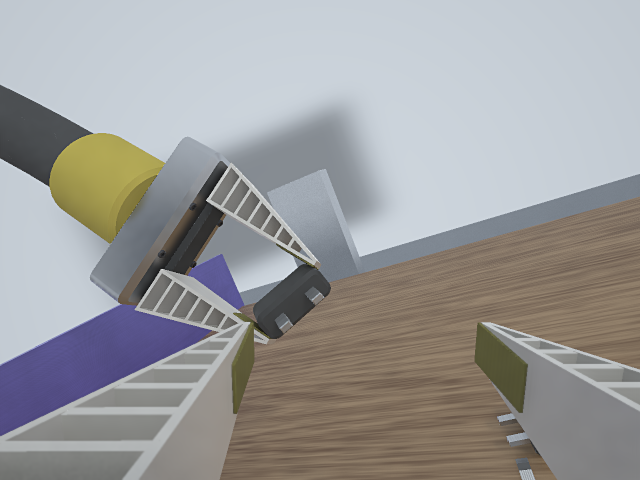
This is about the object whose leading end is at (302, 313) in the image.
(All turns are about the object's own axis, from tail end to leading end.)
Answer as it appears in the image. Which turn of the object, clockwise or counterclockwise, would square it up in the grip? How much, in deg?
counterclockwise, 18°
